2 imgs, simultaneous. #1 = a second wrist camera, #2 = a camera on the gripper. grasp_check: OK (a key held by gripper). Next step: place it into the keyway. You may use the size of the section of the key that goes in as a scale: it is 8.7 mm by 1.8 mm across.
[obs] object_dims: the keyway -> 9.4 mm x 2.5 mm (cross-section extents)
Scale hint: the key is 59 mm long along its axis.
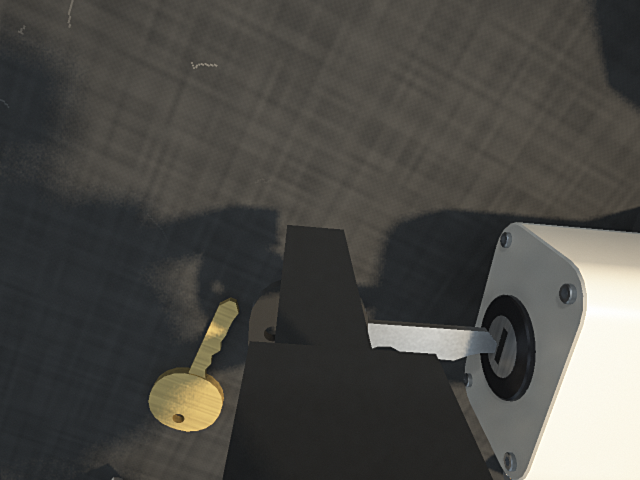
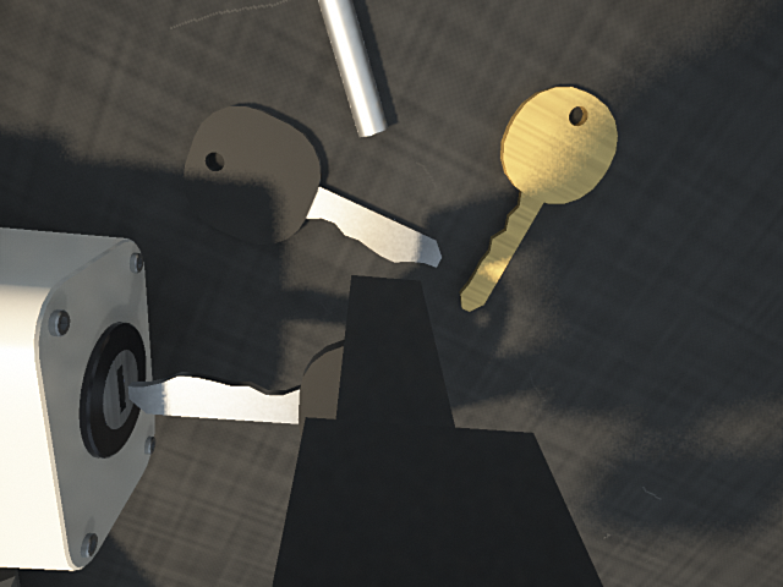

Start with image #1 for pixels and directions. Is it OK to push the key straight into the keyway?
Yes. It's lined up and straight, so guide it straight in.
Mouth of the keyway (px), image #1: (501, 346)
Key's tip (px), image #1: (494, 346)
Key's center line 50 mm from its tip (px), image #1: (287, 331)
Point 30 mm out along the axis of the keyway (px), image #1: (378, 337)
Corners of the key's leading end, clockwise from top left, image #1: (494, 339), (497, 343), (494, 352), (491, 348)
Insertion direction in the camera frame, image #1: [0.99, 0.08, 0.06]
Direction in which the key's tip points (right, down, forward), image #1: [0.99, 0.08, 0.06]
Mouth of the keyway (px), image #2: (121, 389)
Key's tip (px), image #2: (130, 390)
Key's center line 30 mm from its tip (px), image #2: (291, 401)
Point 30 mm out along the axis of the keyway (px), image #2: (282, 400)
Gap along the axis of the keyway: 1.7 mm
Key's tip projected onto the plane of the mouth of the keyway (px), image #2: (121, 389)
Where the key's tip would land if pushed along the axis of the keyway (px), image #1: (501, 346)
